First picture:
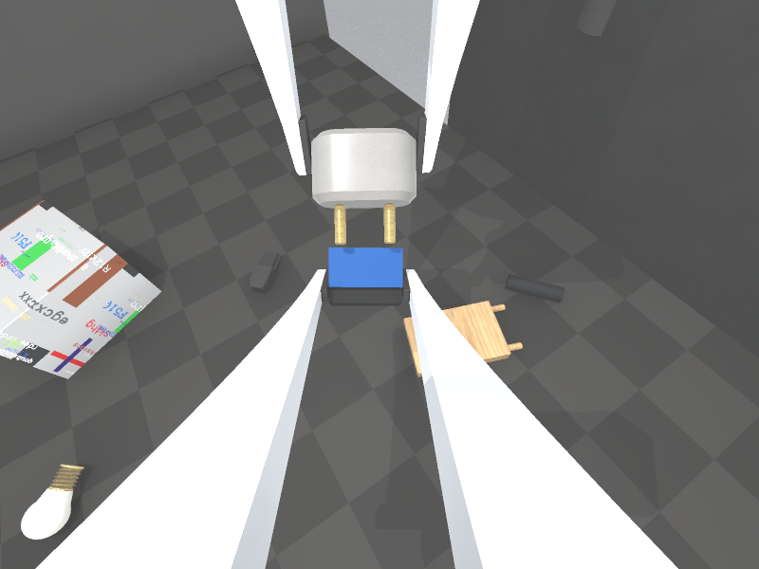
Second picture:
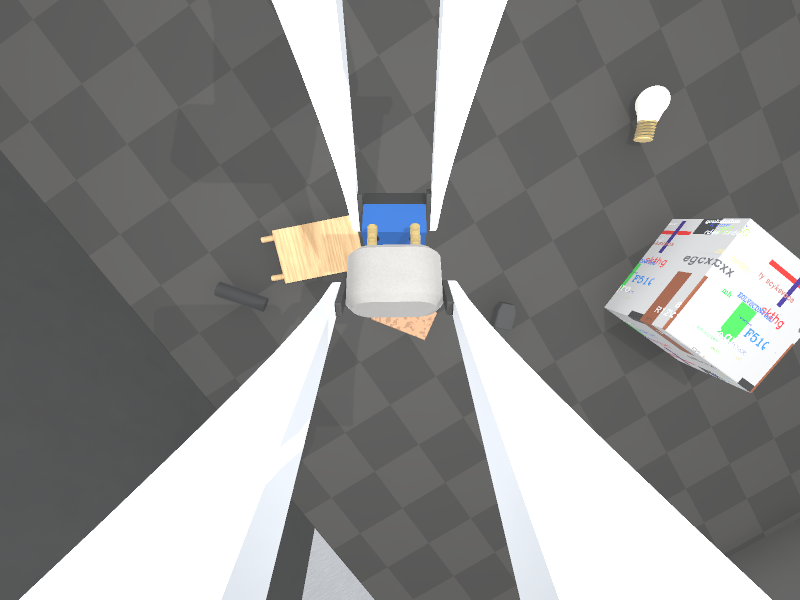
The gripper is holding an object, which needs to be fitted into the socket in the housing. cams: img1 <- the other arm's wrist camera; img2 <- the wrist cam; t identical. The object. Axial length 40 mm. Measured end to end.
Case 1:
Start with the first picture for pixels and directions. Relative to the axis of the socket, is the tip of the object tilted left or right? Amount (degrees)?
1 degree right
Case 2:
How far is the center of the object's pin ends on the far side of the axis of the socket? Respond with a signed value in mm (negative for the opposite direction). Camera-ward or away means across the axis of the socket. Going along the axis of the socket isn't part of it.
-12.8
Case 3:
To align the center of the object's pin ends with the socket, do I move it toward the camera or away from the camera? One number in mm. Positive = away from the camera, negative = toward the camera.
12.8
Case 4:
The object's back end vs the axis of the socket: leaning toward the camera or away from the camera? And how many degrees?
1 degree away
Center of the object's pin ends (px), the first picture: (365, 243)
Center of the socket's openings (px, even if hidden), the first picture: (365, 248)
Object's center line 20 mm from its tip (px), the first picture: (364, 191)
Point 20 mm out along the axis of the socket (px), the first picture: (366, 200)
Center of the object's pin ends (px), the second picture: (393, 225)
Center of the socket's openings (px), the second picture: (394, 238)
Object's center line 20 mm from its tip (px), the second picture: (393, 265)
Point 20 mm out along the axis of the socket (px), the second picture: (393, 275)
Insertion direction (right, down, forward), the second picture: [0.02, -0.91, 0.40]
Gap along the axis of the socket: 1.2 mm
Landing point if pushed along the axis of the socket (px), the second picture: (393, 223)
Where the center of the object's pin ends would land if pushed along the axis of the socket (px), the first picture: (365, 247)
